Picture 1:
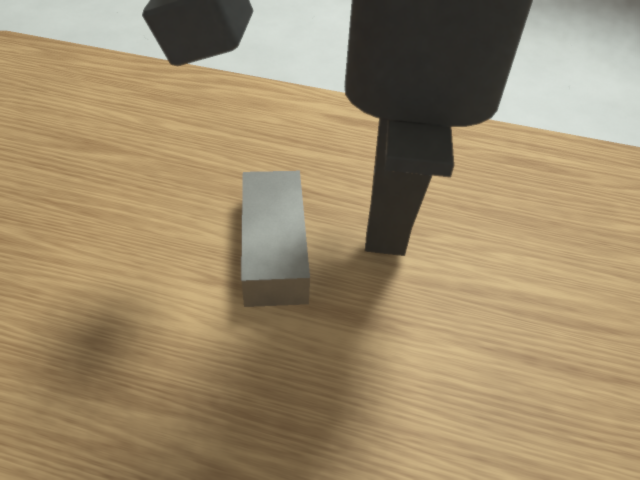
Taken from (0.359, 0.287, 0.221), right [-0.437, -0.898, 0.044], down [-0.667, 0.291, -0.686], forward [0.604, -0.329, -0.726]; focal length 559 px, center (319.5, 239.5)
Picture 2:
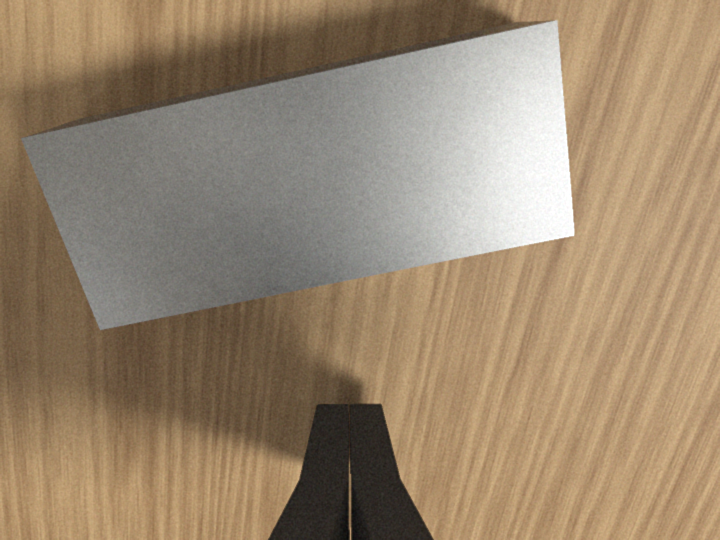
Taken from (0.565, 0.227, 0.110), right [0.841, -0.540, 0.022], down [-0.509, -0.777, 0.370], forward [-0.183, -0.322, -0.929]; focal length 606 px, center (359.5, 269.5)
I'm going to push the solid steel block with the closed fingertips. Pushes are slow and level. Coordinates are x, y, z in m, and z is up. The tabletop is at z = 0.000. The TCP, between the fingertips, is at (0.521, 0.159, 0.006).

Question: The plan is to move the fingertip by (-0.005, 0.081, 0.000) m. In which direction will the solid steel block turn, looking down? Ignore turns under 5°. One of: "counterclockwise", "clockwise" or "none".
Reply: clockwise

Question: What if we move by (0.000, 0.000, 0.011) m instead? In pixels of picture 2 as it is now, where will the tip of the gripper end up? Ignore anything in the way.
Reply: (349, 484)
